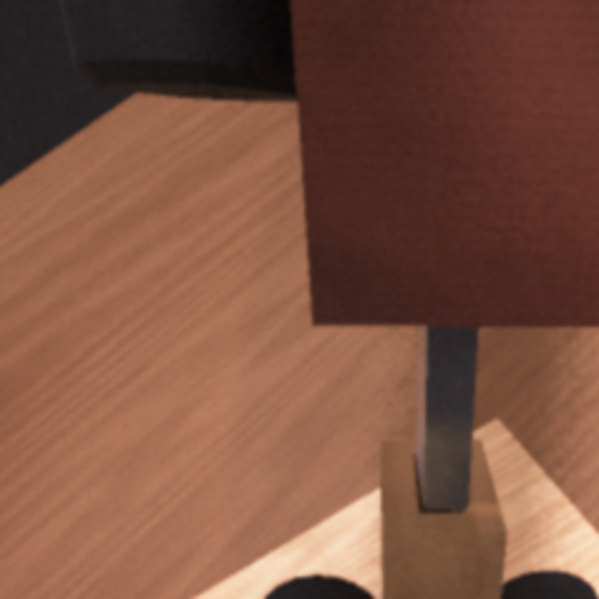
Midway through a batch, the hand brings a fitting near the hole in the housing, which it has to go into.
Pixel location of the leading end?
[440, 482]
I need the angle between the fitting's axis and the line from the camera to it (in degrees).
67
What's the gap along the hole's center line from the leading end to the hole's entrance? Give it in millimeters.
1.7 mm
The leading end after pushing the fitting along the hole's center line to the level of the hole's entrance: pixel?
[439, 500]
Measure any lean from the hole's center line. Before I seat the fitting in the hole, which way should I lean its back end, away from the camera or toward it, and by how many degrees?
Toward the camera, by 4 degrees.
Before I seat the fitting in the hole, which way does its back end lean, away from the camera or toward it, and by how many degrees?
Away from the camera, by 4 degrees.
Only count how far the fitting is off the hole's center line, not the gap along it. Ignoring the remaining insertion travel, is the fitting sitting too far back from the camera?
No.
